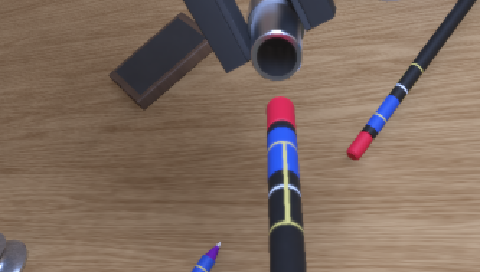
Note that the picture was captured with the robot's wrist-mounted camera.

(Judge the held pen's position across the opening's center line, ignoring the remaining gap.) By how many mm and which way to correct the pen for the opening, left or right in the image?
0.7 mm left
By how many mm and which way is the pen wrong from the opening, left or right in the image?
0.7 mm right
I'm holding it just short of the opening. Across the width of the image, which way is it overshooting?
To the right.
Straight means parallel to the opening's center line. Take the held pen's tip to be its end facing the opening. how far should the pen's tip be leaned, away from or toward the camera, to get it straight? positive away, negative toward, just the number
+2°
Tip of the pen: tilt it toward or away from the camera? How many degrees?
Away, 2°
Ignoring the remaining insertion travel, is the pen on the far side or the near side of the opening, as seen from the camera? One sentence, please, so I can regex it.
It is on the far side.
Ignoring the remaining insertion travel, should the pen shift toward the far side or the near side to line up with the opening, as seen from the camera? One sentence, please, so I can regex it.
It should shift toward the near side.
